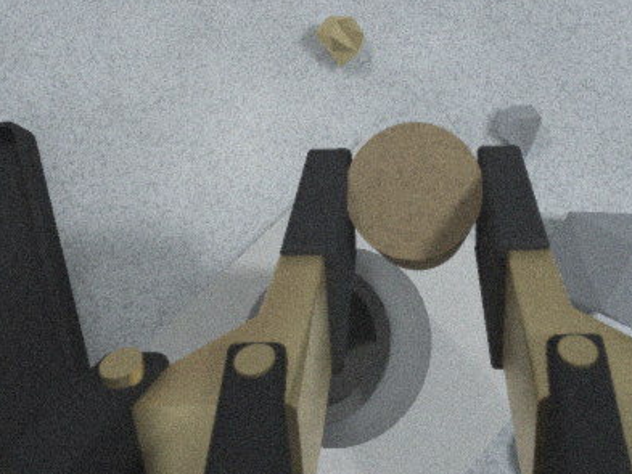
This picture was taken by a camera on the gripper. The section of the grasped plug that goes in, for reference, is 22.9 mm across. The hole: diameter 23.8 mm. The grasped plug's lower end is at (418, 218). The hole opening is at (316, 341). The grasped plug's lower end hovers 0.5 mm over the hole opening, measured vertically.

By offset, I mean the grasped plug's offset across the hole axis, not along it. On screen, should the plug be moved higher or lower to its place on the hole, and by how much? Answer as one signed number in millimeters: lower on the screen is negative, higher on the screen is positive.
-24.1 mm

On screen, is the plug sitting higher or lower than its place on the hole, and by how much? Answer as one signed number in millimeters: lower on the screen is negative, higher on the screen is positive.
+24.1 mm

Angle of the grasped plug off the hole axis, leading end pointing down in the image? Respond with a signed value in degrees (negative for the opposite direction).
1.1

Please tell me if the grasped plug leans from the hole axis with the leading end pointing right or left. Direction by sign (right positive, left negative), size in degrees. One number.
1.7

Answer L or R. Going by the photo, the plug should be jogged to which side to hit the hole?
L

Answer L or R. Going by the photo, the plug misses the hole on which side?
R
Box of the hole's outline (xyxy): [255, 279, 375, 409]
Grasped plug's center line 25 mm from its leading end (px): (414, 192)
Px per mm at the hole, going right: 5.1
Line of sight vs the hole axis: 7.7°
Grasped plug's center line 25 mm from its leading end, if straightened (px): (418, 194)
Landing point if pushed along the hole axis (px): (418, 218)
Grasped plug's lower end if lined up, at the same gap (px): (315, 341)
